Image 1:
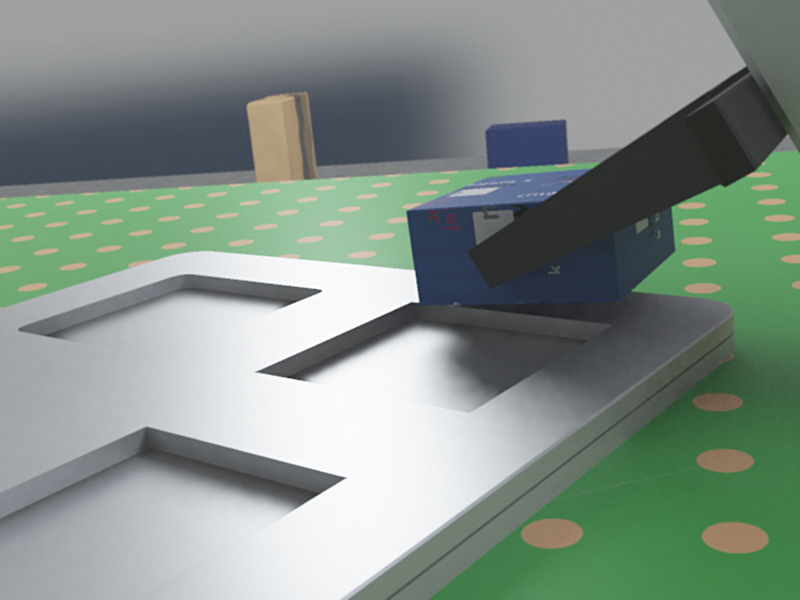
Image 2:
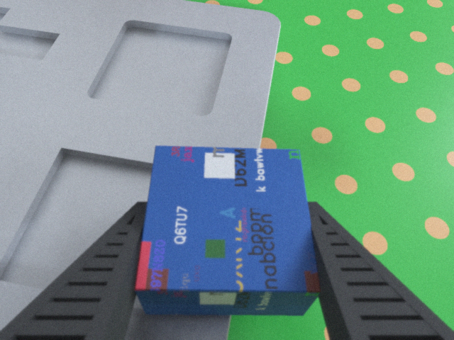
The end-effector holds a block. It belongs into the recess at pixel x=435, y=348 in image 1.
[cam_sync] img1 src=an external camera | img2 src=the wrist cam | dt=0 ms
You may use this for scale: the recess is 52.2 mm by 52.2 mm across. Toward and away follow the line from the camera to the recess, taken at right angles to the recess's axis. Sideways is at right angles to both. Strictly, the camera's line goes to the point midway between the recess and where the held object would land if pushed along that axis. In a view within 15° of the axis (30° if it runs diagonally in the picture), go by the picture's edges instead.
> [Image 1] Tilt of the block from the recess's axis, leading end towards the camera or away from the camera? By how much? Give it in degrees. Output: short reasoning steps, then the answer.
Leading end at (551, 278)
20 mm back along its center line: (542, 192)
If it were straight, that would be at (546, 193)
The difference has a component of 0.8 px away from the camera
At about 0.84 px/mm, that's 0.8 / 0.84 = 1.0 mm
Its tail end leans asin(1.0 / 20) = 3° that way, so its leading end points towards the camera
So: 3° towards
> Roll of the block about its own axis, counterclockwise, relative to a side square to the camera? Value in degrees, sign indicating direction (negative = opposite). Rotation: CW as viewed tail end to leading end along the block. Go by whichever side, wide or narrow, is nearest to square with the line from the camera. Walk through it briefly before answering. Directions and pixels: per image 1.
Across its leading end, its midline runs from (461, 281) to (650, 275)
Square to the camera, that would run from (453, 289) to (653, 266)
So it's rolled about 21° clockwise
So: -21
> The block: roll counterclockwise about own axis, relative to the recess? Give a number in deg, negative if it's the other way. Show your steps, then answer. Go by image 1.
Across its leading end, its midline runs from (461, 281) to (650, 275)
Matched to the recess, that would run from (470, 276) to (643, 280)
So it's rolled about 11° counterclockwise
So: 11
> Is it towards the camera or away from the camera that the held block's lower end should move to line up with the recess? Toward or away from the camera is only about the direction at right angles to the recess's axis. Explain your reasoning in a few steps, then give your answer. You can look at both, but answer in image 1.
Image 1: leading end at (551, 278), recess at (435, 348)
Image 2: leading end at (225, 242), recess at (100, 219)
Let g be the gap along the axis, d the offset away from image 1's camera, and s the offset to the right in image 1
s ≈ 26.0 mm
In image 1 it looks 13.6 mm out along the axis: 0.95 g + 0.31 d - 0.02 s = 13.6
In image 2 it looks 29.0 mm across the axis (right is positive): 0.97 d - 0.23 s = 29.0
Solving: g = 3.1 mm, d = 36.1 mm
So: Towards
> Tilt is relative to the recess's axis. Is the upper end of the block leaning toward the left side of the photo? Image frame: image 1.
Yes
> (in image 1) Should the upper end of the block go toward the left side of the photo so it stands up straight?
No
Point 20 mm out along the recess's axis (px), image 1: (427, 252)
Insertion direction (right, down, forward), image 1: [0.10, 0.96, 0.27]
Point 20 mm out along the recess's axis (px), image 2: (83, 191)
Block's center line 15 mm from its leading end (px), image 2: (227, 221)
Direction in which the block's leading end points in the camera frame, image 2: [-0.05, 0.59, 0.81]
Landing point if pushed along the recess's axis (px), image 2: (224, 246)
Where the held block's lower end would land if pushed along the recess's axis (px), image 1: (552, 291)
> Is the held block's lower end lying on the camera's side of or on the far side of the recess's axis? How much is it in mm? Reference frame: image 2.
24.5 mm to the camera's side
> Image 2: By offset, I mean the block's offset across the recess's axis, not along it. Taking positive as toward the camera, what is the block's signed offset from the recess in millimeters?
+24.5 mm
